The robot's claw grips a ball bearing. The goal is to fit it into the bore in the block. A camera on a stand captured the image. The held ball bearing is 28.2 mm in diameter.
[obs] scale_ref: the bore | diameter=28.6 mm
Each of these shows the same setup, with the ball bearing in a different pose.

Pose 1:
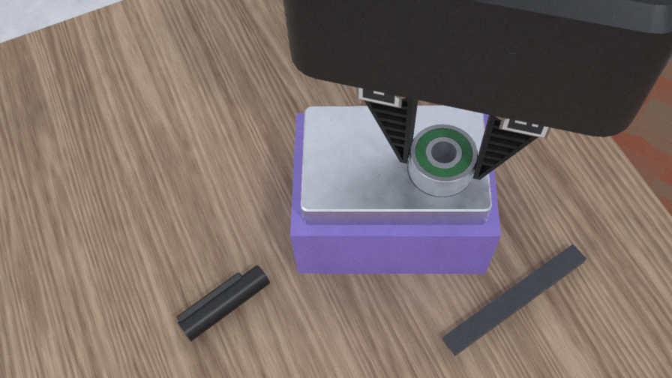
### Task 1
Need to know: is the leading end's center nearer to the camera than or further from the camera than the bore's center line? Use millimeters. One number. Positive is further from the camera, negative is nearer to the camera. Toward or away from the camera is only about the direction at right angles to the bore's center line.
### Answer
0
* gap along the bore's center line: 0 mm

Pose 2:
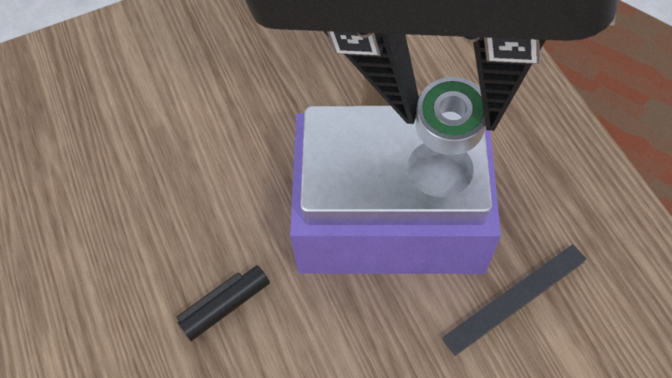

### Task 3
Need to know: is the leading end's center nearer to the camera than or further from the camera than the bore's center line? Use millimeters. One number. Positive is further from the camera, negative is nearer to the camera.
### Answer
+6
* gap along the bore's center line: 26 mm

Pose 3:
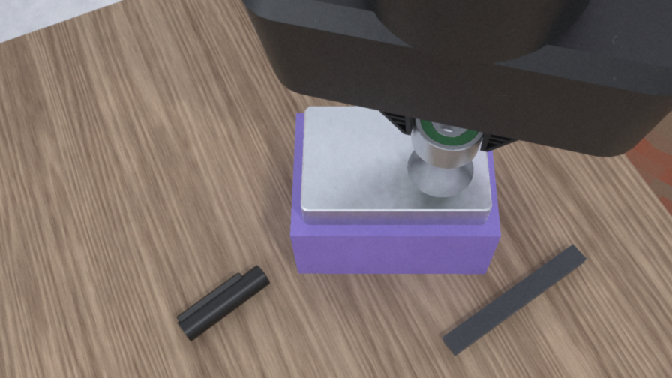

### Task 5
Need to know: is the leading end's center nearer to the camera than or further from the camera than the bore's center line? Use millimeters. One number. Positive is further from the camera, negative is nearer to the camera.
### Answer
+3
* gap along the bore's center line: 19 mm

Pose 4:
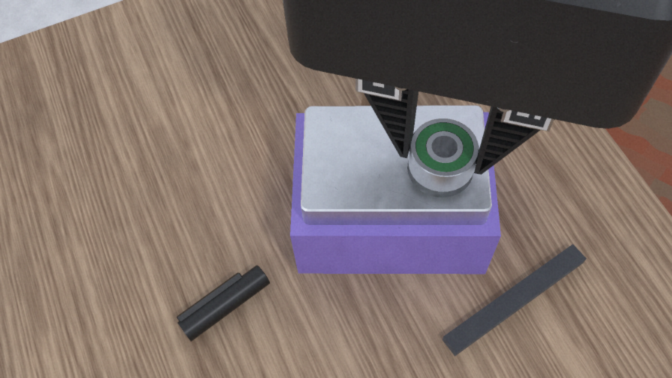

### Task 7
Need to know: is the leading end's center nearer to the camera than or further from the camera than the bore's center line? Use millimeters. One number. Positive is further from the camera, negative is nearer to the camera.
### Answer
0
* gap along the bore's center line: 5 mm

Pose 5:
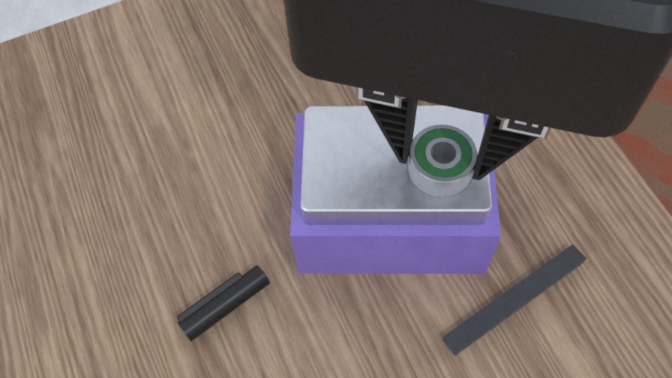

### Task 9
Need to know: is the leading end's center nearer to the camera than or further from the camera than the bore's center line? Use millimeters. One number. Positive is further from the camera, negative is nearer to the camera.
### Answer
0
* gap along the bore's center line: 0 mm

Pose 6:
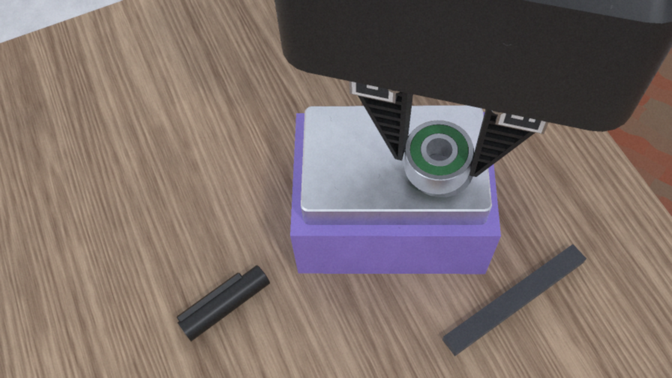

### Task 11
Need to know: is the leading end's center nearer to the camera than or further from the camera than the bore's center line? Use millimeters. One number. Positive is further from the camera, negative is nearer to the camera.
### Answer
-2
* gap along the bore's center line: 6 mm

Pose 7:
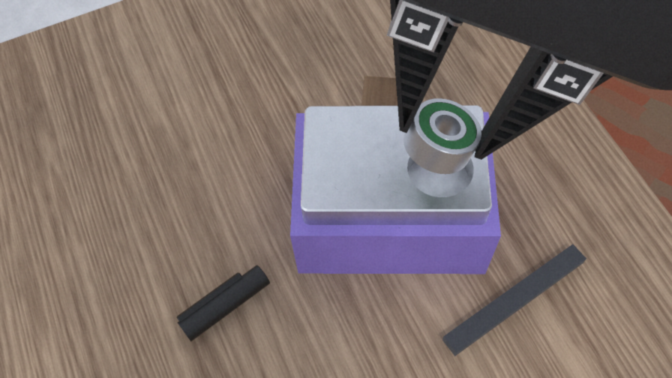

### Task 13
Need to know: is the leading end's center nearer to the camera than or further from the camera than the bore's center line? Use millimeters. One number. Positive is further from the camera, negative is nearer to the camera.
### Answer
-3
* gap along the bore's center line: 22 mm

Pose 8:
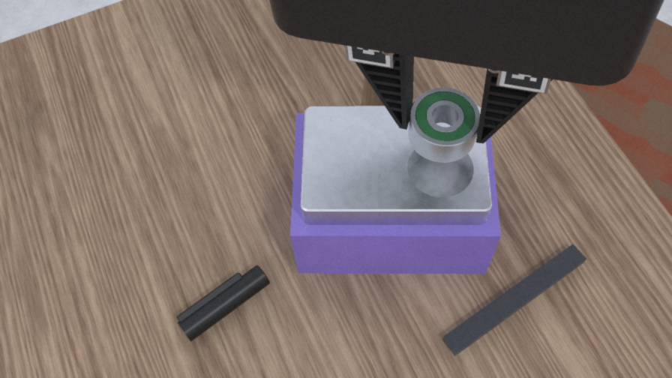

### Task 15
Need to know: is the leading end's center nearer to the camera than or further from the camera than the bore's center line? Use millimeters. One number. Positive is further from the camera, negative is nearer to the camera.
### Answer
+7
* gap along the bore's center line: 17 mm
